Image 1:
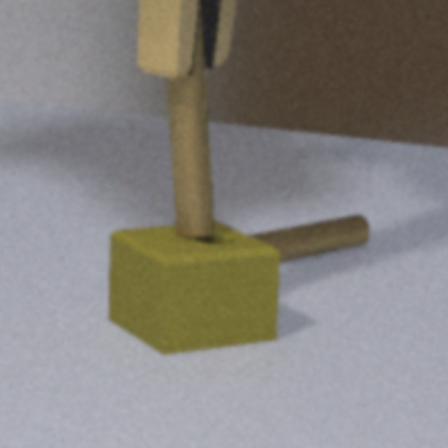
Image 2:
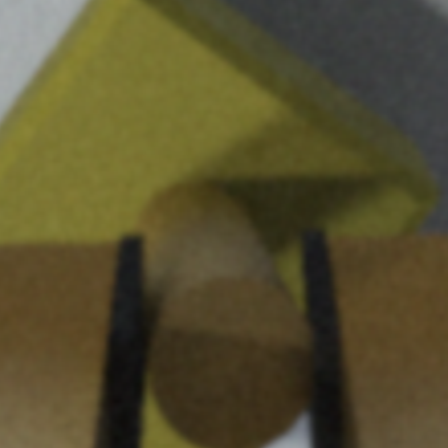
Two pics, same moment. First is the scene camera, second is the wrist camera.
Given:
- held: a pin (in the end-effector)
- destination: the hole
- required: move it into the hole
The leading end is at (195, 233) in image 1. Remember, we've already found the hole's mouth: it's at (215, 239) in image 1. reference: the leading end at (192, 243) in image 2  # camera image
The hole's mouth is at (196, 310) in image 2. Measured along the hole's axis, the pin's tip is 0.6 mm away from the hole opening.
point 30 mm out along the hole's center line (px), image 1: (219, 101)
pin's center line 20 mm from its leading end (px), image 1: (189, 141)
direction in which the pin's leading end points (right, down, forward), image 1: [0.04, 0.96, 0.28]
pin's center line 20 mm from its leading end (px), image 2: (205, 282)
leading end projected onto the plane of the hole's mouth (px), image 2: (192, 241)
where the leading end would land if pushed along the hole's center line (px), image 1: (195, 236)
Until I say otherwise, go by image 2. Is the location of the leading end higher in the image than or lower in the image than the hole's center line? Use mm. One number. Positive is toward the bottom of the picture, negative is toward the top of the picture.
-4.8
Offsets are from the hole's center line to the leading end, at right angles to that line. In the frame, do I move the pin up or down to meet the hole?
down
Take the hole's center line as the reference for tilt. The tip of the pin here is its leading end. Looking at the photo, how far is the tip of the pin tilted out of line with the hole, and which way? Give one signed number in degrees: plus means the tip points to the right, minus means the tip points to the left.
-2°
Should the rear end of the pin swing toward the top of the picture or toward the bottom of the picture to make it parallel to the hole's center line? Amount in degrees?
6° down
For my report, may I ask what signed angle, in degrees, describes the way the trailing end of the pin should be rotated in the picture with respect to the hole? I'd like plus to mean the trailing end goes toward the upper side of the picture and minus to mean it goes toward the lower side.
-6°
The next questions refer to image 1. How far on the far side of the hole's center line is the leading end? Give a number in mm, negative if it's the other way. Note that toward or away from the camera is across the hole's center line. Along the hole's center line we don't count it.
1.8
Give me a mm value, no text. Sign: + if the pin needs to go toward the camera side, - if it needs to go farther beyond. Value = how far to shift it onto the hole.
1.8
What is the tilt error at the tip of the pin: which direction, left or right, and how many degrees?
Right, 5°
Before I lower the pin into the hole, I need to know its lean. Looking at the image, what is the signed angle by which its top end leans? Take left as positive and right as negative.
5°
